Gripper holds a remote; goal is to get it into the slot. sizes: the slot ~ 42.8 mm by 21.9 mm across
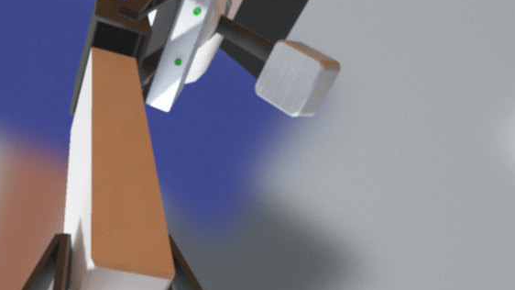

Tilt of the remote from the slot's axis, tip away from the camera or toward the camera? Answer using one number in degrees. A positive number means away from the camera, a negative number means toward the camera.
-3.0
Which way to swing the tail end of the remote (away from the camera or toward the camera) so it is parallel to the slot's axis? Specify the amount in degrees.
Toward, 3.0°
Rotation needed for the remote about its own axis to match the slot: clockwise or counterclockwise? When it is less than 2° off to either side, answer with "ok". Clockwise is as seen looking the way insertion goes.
ok
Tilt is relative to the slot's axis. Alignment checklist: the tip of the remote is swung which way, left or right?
left
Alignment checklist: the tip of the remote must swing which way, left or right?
right
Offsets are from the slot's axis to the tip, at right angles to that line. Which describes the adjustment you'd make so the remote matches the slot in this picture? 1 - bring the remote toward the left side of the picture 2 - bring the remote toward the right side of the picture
2
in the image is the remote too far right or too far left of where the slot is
too far left
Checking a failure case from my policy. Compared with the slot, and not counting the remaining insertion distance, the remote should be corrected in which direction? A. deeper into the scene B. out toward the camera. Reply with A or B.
B
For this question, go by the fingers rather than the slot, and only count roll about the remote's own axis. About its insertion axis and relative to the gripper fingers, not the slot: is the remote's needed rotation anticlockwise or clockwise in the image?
anticlockwise
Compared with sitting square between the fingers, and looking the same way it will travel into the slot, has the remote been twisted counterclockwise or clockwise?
clockwise
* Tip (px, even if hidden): [101, 94]
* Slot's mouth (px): [108, 75]
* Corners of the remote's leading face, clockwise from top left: [93, 49], [132, 59], [109, 135], [74, 127]
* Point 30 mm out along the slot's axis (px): [108, 99]
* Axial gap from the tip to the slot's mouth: 6 mm
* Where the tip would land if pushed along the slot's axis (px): [102, 90]
